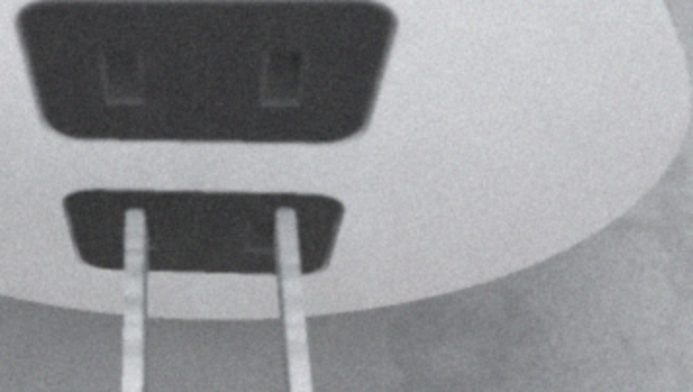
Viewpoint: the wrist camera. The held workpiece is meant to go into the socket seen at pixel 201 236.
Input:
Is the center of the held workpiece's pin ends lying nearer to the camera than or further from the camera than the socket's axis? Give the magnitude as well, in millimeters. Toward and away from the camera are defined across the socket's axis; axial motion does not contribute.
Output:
nearer, 17 mm
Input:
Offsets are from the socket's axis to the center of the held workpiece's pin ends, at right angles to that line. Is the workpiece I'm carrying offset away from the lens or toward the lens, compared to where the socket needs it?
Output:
It's offset toward the lens.
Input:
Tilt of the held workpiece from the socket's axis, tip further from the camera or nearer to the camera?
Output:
nearer
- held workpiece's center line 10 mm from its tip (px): [214, 341]
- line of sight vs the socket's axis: 68 deg
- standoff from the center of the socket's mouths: 6 mm
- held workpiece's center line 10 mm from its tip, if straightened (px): [211, 340]
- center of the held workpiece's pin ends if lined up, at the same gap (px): [201, 290]
